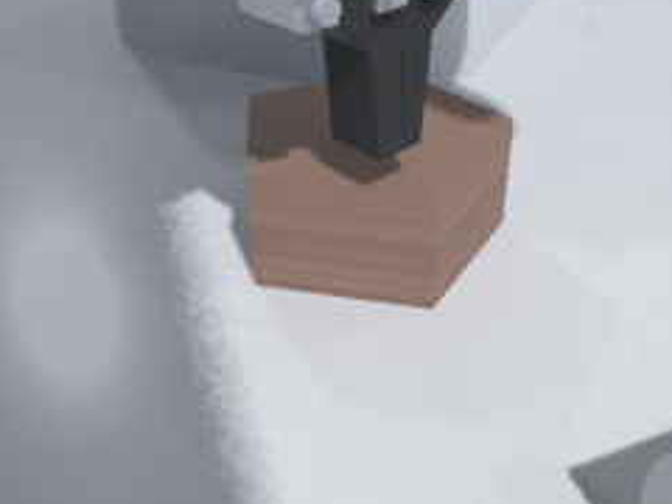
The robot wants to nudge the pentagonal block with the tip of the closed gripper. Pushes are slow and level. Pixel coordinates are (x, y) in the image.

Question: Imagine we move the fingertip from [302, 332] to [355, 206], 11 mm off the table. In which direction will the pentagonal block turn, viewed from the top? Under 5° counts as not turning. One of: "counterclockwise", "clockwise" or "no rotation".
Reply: no rotation
